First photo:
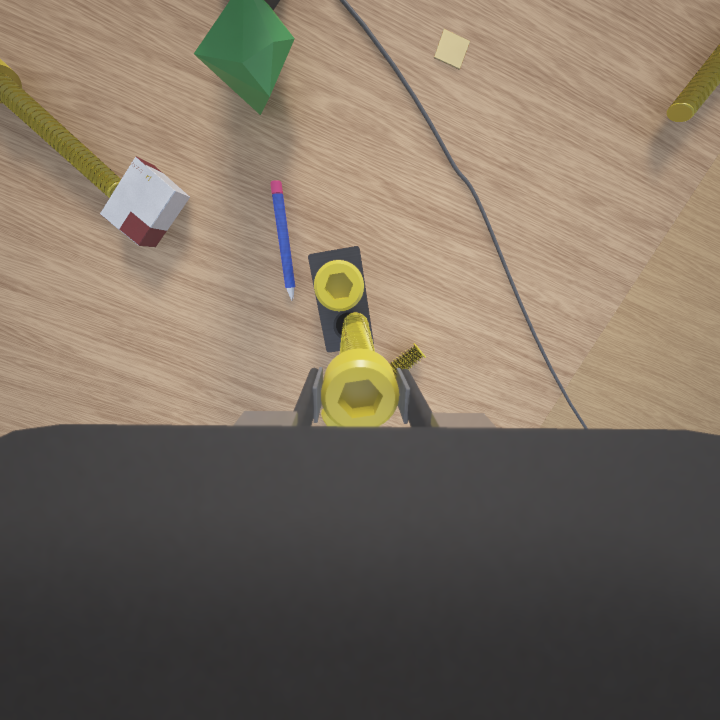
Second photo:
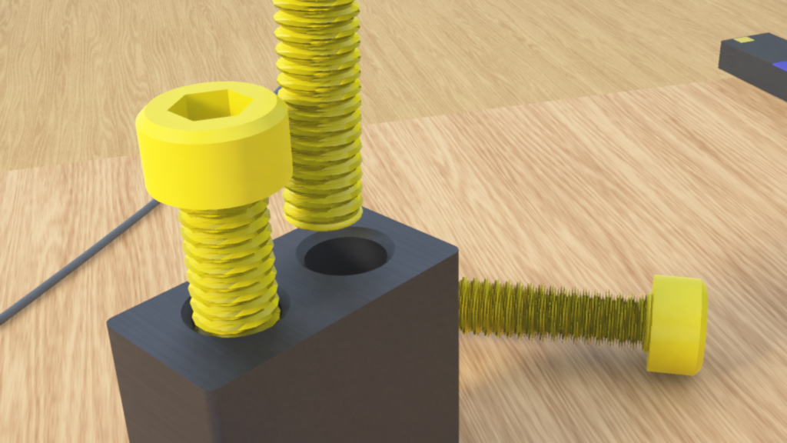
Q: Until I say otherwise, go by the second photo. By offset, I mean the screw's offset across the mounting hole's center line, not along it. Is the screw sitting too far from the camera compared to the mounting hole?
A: Yes

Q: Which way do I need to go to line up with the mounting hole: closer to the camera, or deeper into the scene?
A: Closer to the camera.

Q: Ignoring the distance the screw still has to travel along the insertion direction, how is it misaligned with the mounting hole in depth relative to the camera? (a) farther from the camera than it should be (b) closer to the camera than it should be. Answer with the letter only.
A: a

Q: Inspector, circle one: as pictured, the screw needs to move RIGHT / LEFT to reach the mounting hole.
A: Right

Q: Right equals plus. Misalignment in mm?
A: -5 mm

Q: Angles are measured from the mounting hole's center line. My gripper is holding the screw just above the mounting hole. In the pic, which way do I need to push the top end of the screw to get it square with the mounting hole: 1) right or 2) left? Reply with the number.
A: 2
